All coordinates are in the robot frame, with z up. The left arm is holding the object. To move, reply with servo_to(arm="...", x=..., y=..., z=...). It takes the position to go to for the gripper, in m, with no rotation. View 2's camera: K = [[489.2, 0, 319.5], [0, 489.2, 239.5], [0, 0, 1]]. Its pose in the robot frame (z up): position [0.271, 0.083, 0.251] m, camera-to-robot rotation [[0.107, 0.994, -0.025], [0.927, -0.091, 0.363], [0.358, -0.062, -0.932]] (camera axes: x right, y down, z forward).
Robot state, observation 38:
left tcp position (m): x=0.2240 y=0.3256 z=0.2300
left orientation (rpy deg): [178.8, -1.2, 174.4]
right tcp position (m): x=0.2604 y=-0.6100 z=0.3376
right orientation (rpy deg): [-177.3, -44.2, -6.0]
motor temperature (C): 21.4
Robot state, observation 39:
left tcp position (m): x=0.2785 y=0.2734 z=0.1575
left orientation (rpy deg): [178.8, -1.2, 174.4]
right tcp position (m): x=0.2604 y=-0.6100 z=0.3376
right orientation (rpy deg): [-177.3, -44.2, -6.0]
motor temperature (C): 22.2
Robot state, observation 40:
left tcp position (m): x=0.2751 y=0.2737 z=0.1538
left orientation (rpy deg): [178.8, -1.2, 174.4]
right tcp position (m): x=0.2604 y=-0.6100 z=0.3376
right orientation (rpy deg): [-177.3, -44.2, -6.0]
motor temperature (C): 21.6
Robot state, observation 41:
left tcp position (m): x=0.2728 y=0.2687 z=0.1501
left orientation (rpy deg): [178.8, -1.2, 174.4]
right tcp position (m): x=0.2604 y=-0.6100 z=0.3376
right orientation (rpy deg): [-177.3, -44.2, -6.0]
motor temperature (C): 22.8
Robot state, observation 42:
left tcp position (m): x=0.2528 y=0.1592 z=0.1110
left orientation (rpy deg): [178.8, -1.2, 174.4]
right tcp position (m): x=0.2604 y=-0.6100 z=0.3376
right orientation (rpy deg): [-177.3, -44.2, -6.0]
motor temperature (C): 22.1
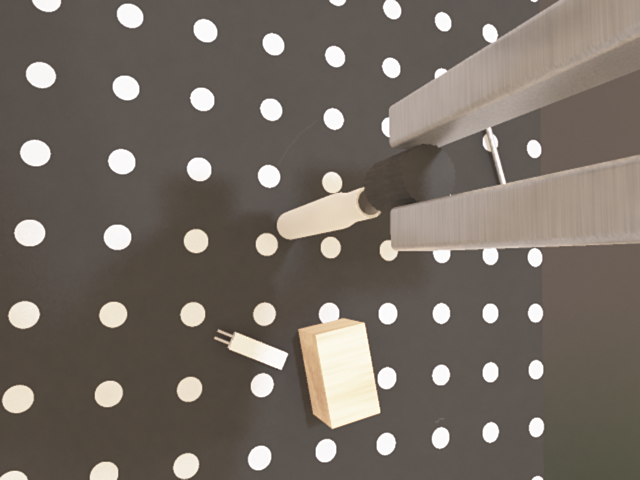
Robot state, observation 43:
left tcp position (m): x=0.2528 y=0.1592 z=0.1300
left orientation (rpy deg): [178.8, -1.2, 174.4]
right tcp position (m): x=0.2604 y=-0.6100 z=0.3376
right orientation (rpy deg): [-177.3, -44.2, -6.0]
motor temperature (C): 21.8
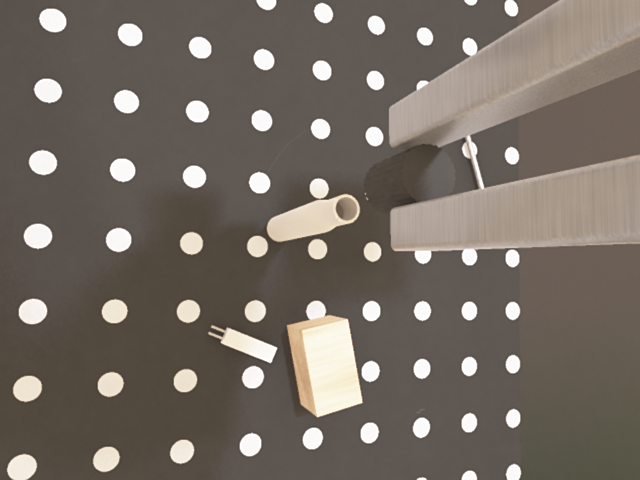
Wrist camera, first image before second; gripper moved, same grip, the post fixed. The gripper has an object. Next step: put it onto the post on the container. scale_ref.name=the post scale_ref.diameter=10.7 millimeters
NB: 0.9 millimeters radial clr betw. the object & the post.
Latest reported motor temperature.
21.8 C

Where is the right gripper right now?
x=0.2604 y=-0.6100 z=0.3376

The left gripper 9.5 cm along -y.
servo_to(arm="left", x=0.2528, y=0.0642, z=0.1300)

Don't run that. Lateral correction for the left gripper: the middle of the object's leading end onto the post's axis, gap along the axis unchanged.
servo_to(arm="left", x=0.2562, y=0.1568, z=0.1300)
